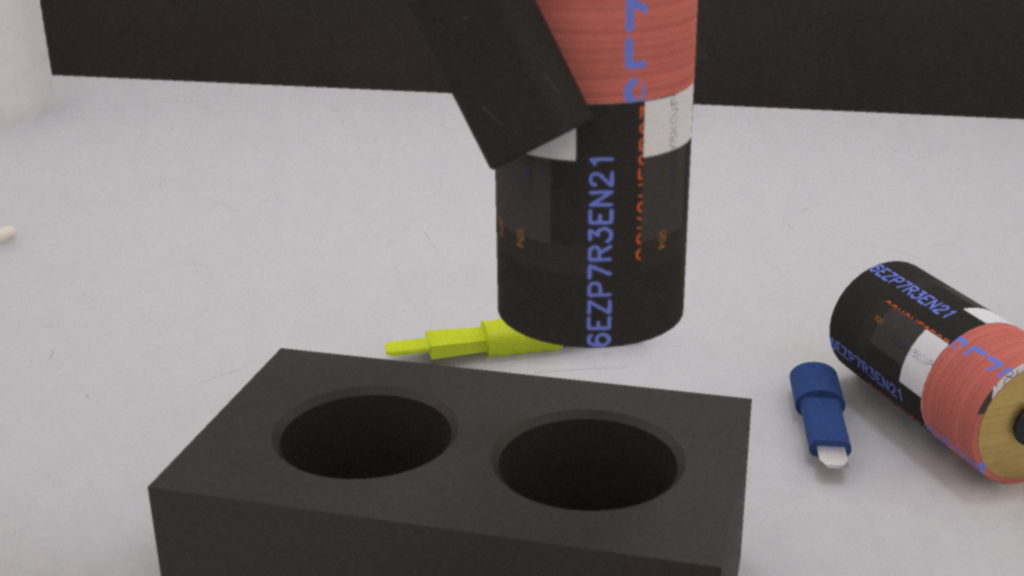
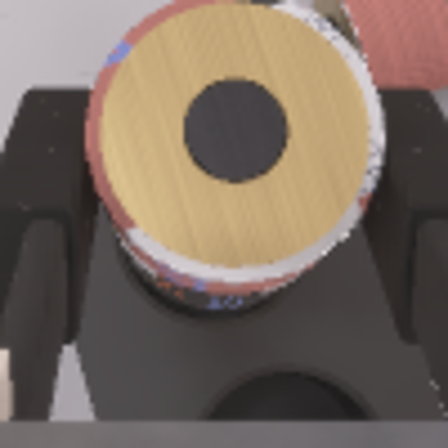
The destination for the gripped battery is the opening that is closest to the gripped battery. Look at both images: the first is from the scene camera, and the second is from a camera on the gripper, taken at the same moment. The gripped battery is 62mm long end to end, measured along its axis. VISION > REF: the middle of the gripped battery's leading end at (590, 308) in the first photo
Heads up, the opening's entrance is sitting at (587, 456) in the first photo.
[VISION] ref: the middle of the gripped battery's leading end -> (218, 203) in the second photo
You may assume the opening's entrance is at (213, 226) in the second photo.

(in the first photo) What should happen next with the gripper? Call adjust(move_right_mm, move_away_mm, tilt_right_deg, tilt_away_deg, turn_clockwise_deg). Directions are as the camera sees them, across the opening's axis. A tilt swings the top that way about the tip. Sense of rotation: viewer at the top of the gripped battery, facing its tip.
adjust(-0.1, 0.0, 0, 0, 0)
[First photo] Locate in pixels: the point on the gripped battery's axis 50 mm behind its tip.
(593, 27)
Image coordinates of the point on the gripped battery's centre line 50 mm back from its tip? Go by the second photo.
(231, 148)
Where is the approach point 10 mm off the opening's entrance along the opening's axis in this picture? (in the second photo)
(214, 219)
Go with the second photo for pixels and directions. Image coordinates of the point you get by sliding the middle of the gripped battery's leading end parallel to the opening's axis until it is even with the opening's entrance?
(213, 225)
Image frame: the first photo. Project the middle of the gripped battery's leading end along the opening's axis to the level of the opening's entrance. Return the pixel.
(588, 456)
